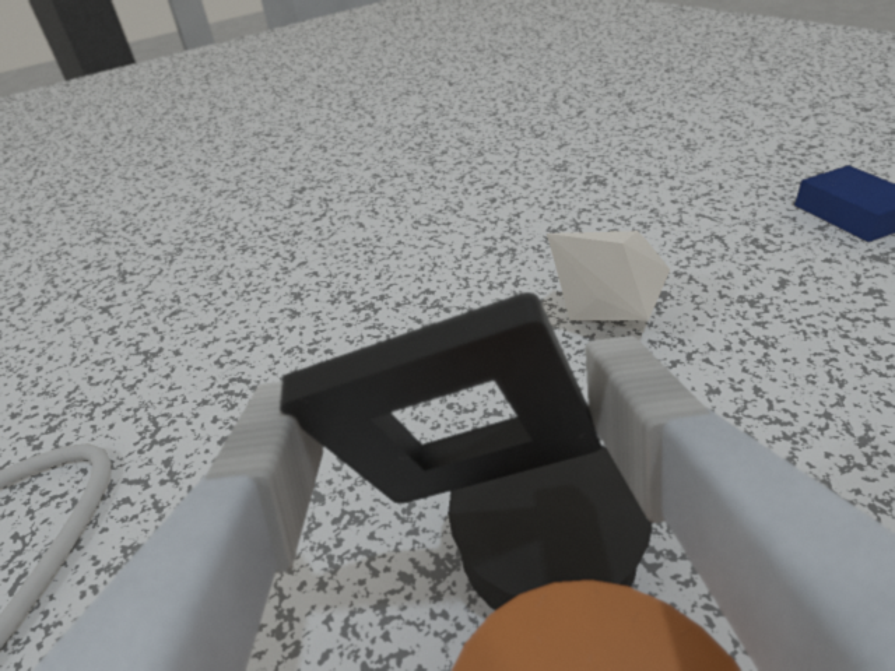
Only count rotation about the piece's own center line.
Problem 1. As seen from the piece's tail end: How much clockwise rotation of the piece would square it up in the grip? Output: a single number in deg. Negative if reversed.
18
